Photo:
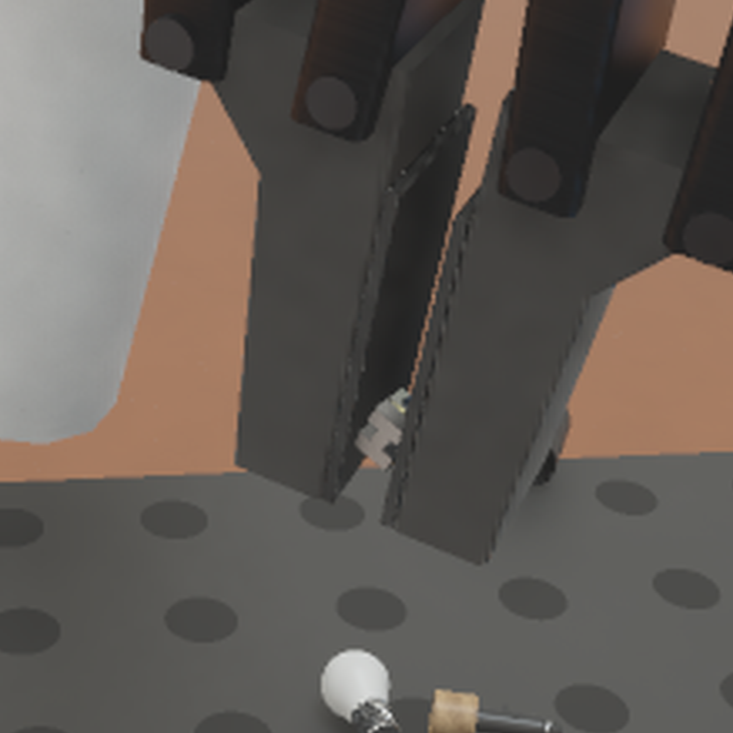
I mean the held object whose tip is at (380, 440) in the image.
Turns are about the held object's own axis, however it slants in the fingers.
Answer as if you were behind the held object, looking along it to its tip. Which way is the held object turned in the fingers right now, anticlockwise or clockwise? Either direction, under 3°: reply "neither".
Anticlockwise
